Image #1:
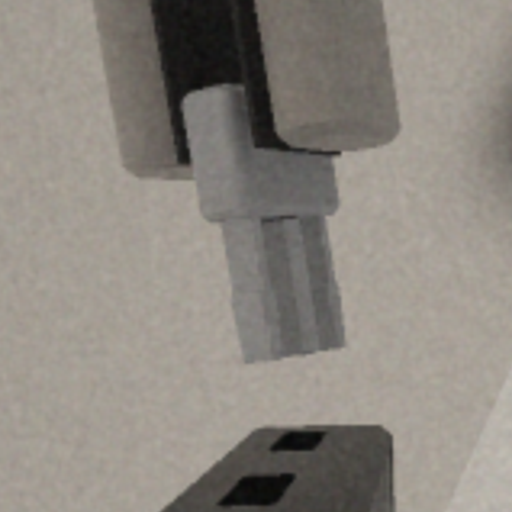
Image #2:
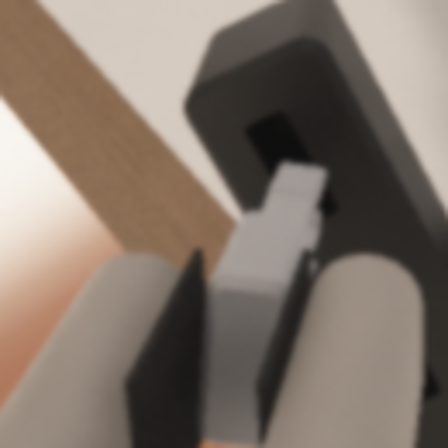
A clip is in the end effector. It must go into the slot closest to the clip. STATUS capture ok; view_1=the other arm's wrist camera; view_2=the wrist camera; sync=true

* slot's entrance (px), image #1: x=299, y=440
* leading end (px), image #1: x=296, y=355
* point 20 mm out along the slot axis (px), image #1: x=292, y=295
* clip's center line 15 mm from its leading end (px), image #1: x=278, y=244
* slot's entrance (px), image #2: x=292, y=170
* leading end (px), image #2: x=298, y=218
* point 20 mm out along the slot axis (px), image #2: x=283, y=233
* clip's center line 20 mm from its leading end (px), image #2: x=268, y=297
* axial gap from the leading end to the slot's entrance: 12.0 mm
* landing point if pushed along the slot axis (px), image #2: x=303, y=181
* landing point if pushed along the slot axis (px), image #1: x=301, y=443
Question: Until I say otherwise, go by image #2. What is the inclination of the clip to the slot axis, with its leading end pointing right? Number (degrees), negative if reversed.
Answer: 6.6
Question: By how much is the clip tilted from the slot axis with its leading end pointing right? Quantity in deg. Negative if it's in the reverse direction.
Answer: 6.6
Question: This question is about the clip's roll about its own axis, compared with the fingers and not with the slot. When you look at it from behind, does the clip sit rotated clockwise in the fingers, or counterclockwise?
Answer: clockwise
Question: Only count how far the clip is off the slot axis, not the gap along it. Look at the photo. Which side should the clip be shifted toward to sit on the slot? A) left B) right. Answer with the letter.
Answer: A
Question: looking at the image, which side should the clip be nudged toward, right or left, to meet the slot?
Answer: left
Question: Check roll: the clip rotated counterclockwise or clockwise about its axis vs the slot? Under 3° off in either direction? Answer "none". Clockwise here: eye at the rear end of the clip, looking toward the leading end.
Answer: clockwise
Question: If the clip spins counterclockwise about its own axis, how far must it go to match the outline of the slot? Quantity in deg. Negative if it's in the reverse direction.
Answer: 33.0
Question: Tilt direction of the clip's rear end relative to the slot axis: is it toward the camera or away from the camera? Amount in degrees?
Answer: 2.4° away
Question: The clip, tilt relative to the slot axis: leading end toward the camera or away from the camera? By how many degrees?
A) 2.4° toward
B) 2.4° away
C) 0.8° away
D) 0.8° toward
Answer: A
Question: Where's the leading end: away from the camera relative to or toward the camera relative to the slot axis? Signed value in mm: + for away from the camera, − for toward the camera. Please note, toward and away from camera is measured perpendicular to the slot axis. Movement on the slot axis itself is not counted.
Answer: 1.5
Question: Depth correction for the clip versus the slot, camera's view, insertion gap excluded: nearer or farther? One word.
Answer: nearer
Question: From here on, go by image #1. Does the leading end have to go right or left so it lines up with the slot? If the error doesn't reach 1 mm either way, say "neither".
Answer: neither
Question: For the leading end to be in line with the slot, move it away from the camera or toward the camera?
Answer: away
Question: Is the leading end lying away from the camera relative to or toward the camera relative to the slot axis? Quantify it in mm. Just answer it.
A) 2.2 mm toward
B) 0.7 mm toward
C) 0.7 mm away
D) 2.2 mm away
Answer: A
